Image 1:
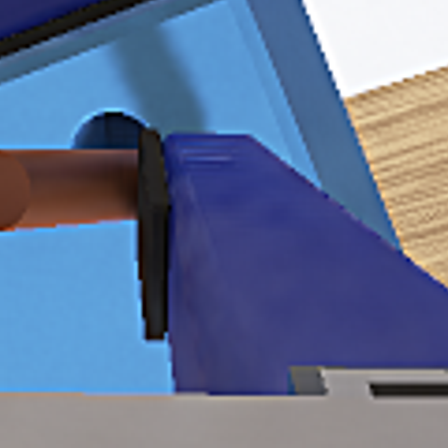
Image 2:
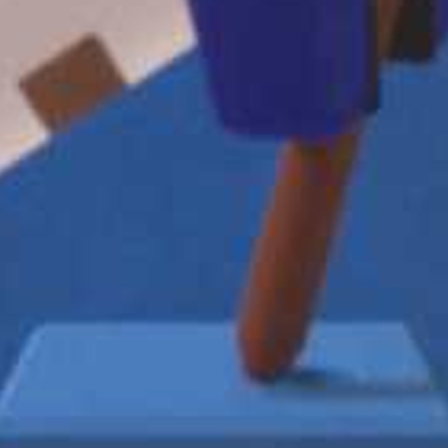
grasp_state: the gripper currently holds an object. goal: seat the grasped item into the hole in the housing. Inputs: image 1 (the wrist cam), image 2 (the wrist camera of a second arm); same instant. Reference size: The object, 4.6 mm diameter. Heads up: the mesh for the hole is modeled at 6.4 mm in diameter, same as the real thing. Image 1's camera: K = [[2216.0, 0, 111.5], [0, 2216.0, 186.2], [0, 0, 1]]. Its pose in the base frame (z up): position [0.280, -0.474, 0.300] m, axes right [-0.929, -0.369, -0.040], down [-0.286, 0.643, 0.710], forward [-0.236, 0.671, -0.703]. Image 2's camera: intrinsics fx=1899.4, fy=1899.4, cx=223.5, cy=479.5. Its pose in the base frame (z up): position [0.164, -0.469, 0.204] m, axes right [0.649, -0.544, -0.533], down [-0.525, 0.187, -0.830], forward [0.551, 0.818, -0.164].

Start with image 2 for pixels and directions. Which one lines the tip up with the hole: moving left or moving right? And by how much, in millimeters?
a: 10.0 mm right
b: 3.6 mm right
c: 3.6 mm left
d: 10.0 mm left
b
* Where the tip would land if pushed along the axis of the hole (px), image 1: (203, 179)
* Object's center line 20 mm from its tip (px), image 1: (100, 186)
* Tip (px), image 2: (258, 381)
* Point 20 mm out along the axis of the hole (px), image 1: (42, 228)
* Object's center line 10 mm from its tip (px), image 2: (299, 230)
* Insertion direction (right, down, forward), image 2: [0.00, 0.97, 0.26]
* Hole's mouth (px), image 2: (313, 374)
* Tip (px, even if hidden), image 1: (201, 181)
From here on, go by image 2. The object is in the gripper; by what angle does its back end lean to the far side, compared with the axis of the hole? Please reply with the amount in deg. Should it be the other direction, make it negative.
+3
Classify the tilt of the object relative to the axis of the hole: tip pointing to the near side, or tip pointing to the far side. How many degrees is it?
3° to the near side
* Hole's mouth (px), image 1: (113, 156)
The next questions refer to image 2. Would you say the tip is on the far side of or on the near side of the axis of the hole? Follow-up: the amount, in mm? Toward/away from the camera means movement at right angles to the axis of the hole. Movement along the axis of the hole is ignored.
5.7 mm to the near side
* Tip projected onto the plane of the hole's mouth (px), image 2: (258, 392)
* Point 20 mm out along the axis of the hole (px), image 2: (317, 70)
